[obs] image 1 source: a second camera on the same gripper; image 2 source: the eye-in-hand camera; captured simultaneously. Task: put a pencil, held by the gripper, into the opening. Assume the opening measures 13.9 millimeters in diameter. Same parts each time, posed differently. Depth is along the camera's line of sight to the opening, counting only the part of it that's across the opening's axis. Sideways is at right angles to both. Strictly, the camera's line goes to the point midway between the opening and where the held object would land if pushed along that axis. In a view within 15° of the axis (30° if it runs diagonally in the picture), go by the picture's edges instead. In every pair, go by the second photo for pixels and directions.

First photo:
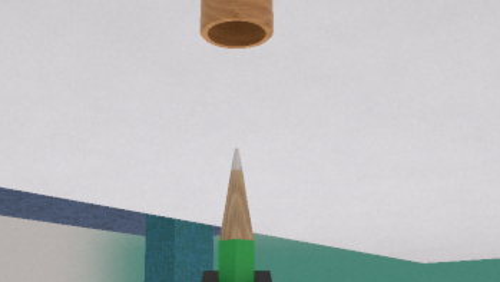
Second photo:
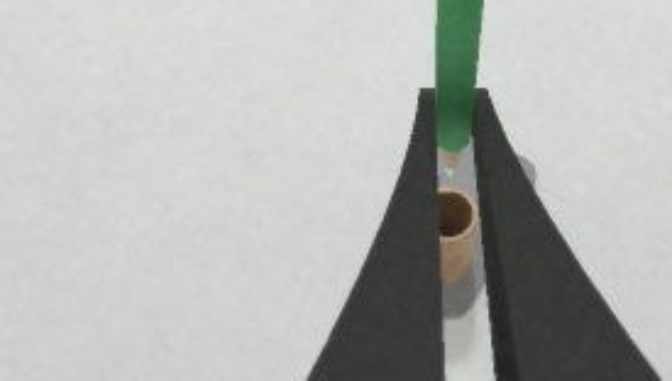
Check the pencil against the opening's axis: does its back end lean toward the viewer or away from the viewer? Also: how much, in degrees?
0°
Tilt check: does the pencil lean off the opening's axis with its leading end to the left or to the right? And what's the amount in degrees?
0°

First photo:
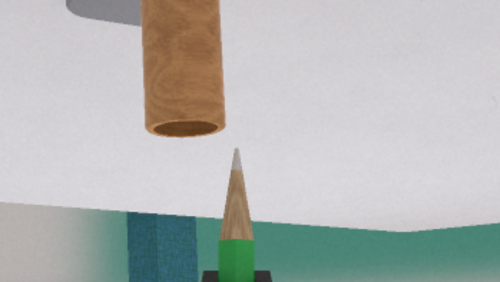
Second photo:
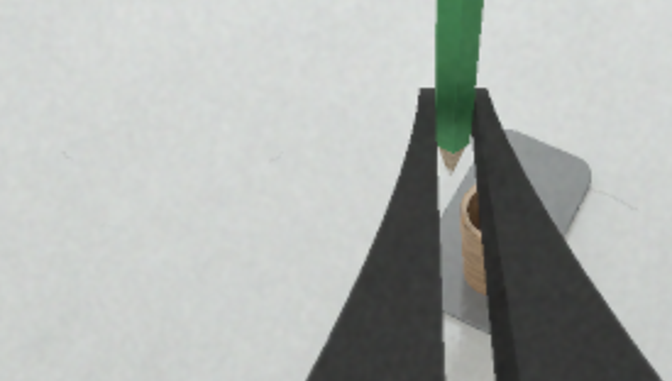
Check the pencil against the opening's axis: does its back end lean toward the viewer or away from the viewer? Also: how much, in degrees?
Toward, 4°
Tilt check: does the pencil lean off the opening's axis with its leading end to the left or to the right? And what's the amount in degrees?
Left, 3°

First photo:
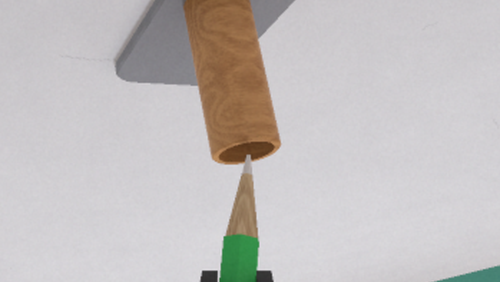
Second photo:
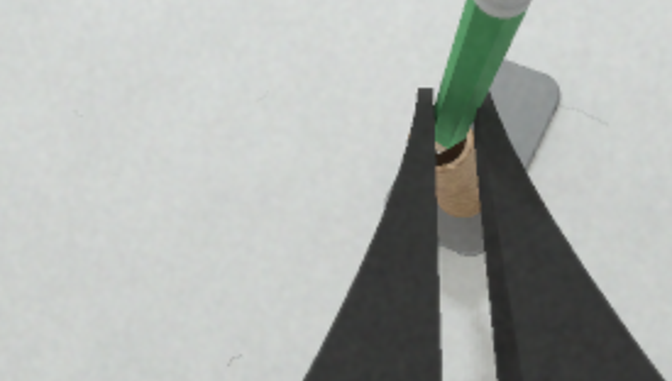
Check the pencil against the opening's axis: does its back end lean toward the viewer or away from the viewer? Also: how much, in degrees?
Toward, 13°
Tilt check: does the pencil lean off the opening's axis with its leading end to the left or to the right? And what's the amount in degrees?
Left, 11°
